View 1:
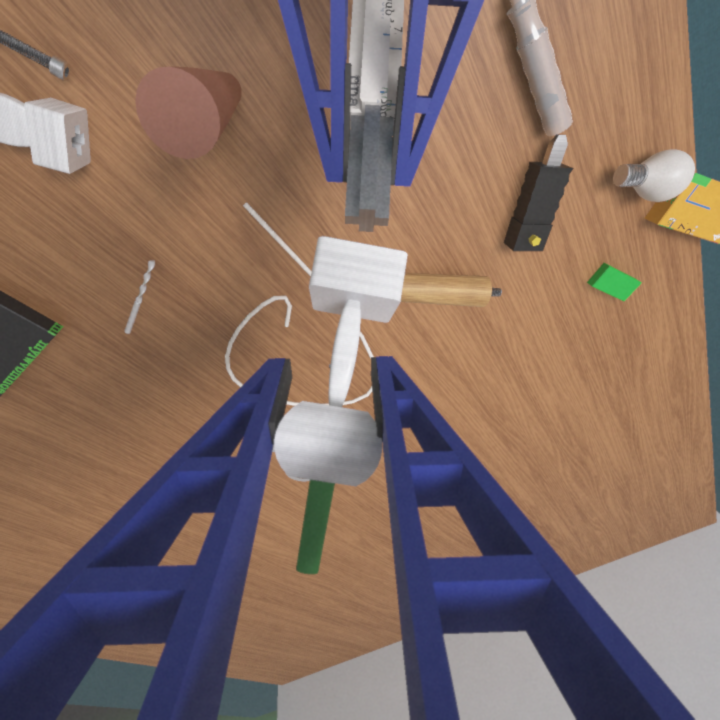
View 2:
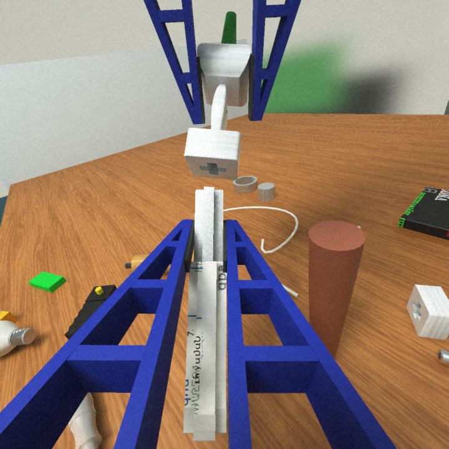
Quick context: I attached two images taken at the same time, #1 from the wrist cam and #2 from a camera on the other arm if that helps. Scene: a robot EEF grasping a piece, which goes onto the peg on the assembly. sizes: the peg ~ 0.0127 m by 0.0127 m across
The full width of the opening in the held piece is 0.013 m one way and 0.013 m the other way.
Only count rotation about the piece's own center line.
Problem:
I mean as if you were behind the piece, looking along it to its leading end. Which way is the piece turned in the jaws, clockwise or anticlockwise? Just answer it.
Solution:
Clockwise
